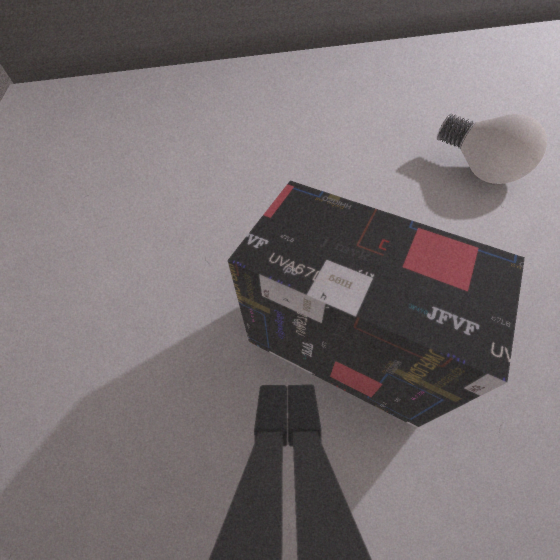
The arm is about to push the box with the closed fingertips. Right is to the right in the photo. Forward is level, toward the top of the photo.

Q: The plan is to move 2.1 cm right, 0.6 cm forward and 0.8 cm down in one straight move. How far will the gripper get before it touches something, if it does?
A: All the way
